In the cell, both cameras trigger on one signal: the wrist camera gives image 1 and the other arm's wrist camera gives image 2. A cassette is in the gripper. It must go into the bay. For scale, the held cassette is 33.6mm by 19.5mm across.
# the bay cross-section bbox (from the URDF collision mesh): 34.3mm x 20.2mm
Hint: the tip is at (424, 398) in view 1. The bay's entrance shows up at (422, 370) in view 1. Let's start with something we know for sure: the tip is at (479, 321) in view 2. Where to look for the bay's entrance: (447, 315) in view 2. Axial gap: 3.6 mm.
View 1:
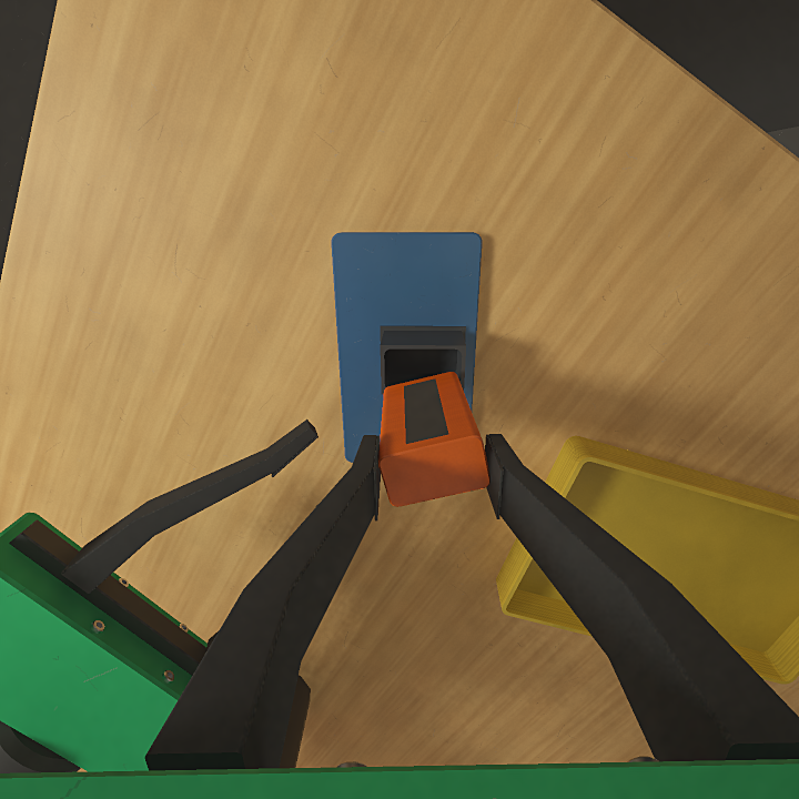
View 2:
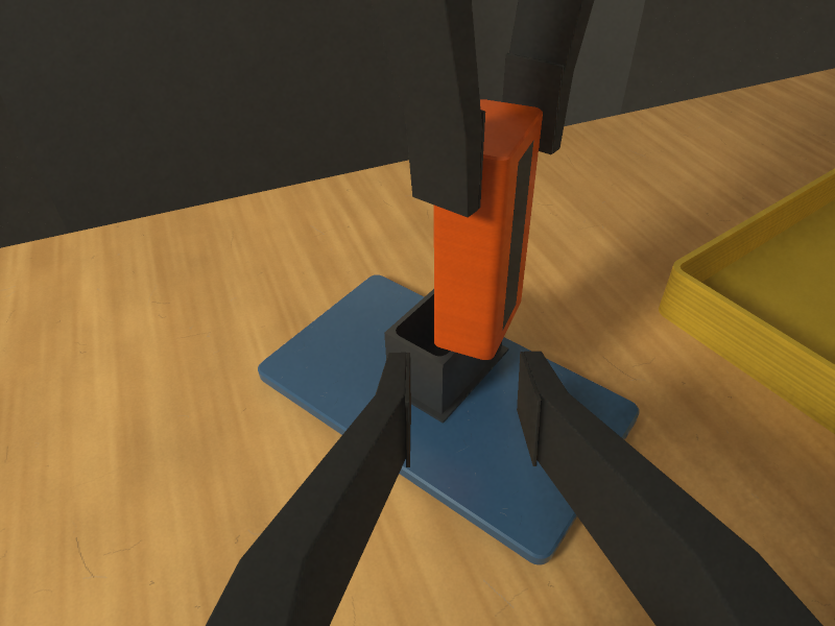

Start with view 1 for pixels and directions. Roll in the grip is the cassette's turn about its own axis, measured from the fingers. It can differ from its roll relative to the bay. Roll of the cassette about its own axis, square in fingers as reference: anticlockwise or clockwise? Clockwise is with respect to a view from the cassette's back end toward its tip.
Anticlockwise
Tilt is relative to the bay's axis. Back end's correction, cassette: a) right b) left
b
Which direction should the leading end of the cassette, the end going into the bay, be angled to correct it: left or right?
right
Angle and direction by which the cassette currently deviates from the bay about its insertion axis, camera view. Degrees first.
13.8° counterclockwise
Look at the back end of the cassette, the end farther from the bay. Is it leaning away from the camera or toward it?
Toward it
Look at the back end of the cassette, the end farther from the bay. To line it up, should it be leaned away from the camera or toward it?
Away
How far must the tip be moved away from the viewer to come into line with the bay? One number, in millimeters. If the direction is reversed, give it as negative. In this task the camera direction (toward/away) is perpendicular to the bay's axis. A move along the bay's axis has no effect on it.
-12.0
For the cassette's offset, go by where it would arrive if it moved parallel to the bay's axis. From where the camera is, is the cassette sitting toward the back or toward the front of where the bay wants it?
back
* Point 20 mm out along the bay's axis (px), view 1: (423, 387)
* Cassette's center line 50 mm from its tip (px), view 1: (431, 449)
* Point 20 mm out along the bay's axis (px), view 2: (448, 269)
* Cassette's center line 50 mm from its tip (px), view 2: (487, 182)
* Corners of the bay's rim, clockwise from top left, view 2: (391, 331), (452, 277), (500, 300), (441, 359)
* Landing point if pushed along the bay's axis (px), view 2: (478, 329)
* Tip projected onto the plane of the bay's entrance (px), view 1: (424, 395)
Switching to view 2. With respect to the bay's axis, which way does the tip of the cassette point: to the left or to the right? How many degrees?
Right, 0.5°
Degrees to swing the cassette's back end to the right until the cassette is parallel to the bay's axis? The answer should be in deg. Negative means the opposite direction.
0.5
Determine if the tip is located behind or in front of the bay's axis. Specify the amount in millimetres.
In front, 5.9 mm
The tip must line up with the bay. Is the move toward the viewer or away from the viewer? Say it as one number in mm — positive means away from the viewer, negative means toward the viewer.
5.9
